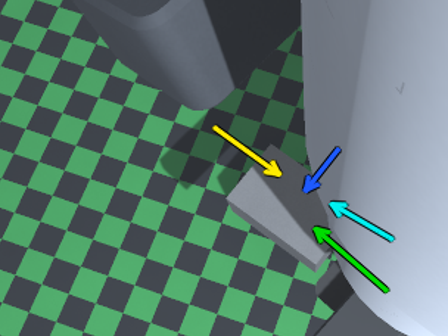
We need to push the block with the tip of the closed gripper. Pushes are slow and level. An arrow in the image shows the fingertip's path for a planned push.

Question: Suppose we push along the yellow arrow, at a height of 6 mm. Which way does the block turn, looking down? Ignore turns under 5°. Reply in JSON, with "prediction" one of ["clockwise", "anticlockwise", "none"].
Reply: {"prediction": "clockwise"}
